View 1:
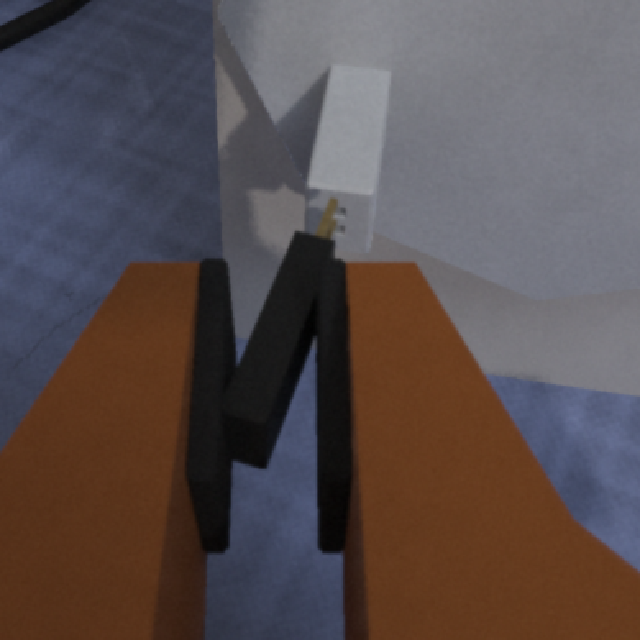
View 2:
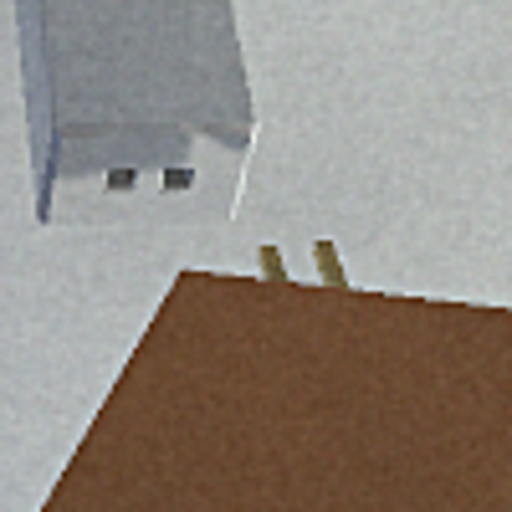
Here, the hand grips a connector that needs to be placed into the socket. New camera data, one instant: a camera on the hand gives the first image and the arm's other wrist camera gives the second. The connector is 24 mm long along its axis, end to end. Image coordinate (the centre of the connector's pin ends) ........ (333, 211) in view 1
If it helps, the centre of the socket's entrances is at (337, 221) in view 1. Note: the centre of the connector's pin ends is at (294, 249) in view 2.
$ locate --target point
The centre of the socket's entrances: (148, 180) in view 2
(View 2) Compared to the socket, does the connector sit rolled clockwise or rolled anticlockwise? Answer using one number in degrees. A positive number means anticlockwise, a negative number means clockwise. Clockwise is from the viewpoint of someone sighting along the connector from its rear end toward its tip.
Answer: 0

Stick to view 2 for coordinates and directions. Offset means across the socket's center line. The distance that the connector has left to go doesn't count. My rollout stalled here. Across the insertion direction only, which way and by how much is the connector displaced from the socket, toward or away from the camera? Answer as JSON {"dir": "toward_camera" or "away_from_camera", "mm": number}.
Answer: {"dir": "away_from_camera", "mm": 1.6}

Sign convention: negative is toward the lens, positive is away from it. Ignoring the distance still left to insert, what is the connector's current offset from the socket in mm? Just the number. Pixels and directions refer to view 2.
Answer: 1.6

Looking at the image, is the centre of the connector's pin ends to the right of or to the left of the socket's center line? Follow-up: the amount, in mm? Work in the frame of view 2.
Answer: right, 5.8 mm

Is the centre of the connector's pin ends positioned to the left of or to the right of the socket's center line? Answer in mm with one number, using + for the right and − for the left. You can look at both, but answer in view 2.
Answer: 5.8

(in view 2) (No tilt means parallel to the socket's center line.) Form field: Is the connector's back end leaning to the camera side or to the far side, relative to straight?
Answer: The back end leans 7° to the camera side.

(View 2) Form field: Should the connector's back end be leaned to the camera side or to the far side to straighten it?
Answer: The back end should be leaned 7° to the far side.
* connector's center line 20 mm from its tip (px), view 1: (261, 392)
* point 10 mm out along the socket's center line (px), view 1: (323, 305)
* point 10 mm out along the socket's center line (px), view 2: (177, 366)
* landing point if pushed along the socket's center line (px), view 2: (279, 176)
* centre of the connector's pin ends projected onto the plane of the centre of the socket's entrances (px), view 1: (339, 178)
